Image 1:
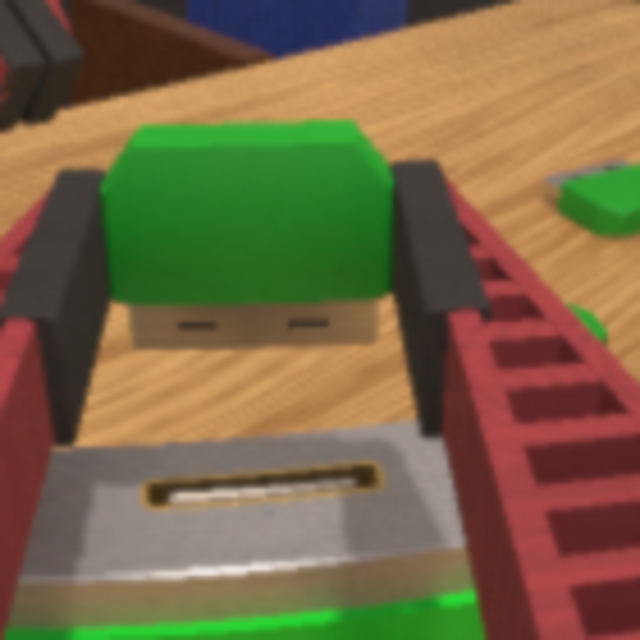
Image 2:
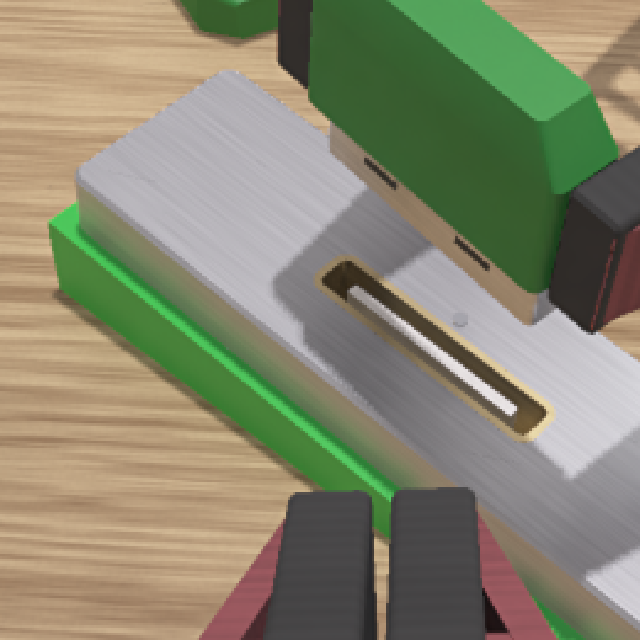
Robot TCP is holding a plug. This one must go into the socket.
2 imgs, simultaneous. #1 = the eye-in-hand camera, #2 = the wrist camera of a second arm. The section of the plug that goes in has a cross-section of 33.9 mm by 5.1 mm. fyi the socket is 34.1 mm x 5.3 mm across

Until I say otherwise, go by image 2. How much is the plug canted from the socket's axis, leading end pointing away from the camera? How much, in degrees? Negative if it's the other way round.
0
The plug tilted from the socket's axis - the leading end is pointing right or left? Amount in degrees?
0°
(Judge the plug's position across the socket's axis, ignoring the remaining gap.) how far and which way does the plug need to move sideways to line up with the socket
1.2 mm right
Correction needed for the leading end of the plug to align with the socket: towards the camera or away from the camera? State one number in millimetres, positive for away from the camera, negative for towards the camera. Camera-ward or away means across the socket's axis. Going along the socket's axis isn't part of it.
1.9
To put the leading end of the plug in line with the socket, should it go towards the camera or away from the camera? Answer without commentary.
away
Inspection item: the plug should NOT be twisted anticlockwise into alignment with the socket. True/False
False
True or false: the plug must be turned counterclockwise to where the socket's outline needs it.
True
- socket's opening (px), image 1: [262, 486]
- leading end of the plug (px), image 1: [254, 339]
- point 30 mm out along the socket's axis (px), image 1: [254, 316]
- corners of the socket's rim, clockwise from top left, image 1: [146, 483], [374, 464], [380, 486], [147, 506]
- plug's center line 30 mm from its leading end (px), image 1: [245, 138]
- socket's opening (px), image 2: [431, 344]
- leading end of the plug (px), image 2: [439, 225]
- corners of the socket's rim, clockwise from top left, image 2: [317, 280], [346, 257], [550, 412], [523, 438]
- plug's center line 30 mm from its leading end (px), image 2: [467, 31]
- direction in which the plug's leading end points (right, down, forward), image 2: [-0.09, 0.64, 0.76]
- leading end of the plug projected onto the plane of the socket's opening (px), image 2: [420, 355]
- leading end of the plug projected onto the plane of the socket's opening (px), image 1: [261, 477]
